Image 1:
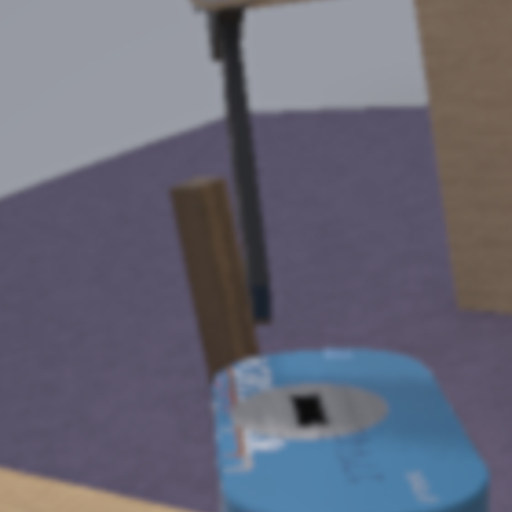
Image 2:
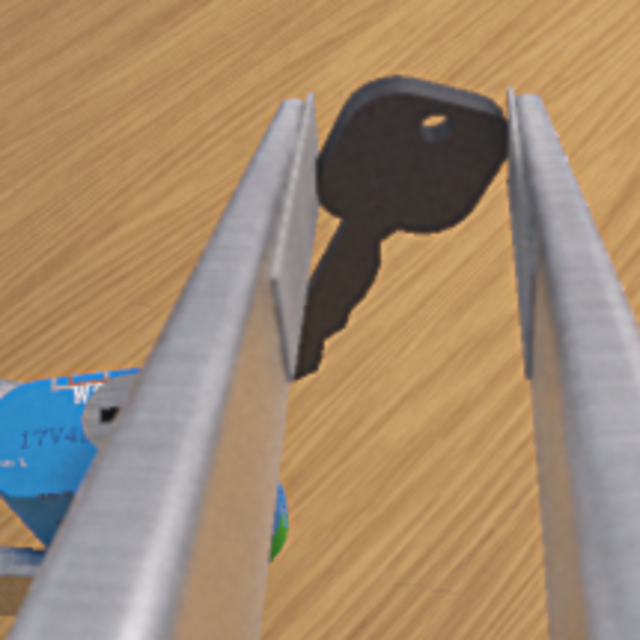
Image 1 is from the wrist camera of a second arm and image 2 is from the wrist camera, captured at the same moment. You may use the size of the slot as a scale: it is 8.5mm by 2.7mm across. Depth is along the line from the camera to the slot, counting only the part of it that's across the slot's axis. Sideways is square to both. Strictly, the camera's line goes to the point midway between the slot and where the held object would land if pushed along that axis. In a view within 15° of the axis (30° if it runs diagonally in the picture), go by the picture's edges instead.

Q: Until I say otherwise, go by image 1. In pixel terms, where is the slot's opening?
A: (309, 410)
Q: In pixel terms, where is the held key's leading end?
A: (262, 322)
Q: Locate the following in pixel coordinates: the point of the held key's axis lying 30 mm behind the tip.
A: (231, 65)
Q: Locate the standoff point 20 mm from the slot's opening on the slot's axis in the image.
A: (301, 185)
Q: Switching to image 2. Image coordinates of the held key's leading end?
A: (289, 373)
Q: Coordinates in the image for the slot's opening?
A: (126, 413)
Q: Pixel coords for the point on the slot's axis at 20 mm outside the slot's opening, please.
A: (81, 336)
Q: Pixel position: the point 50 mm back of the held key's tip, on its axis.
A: (433, 120)
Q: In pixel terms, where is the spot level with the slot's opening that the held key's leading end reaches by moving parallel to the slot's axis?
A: (290, 377)
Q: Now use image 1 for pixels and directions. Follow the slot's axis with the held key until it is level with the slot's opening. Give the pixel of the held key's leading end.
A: (262, 332)
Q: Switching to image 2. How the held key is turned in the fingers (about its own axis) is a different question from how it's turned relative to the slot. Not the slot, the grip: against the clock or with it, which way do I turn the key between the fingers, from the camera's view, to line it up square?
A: with
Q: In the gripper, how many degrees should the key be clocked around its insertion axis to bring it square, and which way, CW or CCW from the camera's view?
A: 11° CW
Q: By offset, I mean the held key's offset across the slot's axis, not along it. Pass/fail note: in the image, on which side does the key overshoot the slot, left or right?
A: Right
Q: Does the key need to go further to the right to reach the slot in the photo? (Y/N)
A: N
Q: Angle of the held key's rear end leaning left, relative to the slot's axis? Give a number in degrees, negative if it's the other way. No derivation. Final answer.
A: -29
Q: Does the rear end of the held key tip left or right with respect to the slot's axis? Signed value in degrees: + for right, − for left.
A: 29
